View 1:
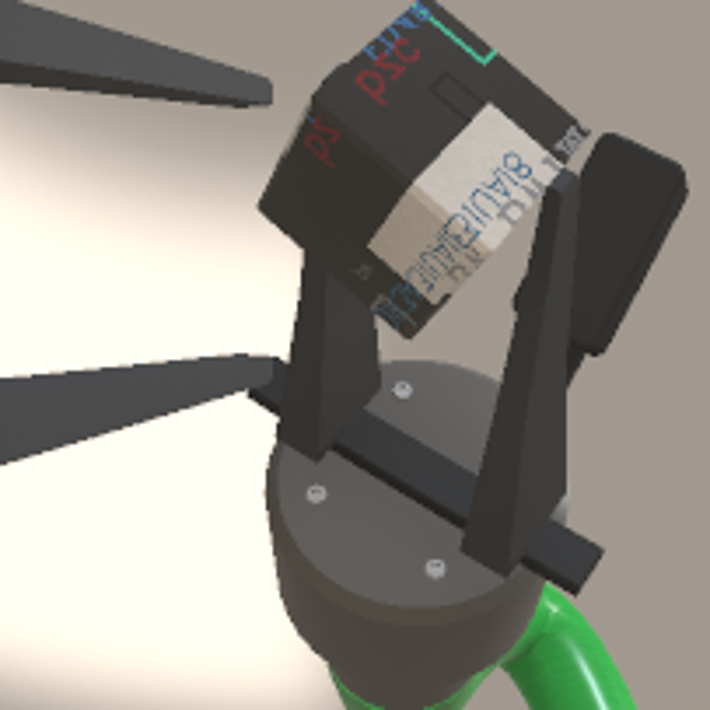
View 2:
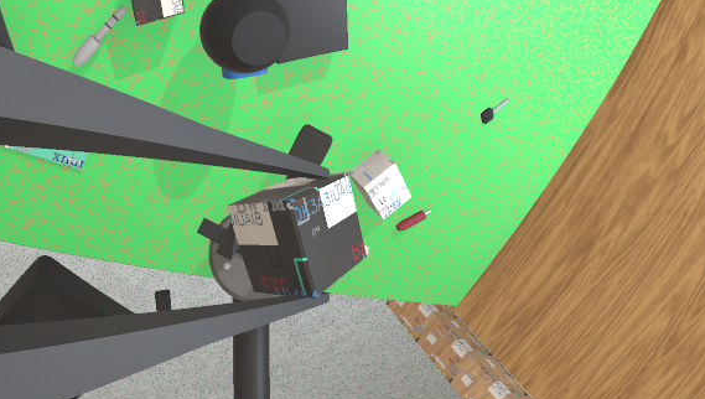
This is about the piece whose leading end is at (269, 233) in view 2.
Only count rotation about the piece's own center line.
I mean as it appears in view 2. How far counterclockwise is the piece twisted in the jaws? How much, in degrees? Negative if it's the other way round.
22

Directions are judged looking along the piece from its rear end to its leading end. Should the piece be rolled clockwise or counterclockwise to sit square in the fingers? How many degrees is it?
clockwise, 22 degrees

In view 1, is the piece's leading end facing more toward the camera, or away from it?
toward
